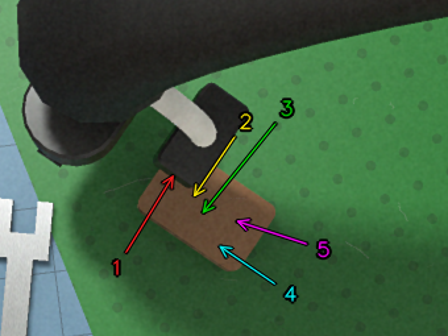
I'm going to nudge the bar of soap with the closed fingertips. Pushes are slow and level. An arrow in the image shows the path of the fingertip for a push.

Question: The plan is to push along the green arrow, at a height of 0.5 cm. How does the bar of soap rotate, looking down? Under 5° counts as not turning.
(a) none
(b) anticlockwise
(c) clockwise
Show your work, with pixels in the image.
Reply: The push goes from (275, 123) to (203, 212).
In the image, it goes mostly down.
The center of mass is at (205, 209).
The push's line passes through the center of mass.
Pushing down, through the center of mass, slides it with almost no turn.
Answer: a
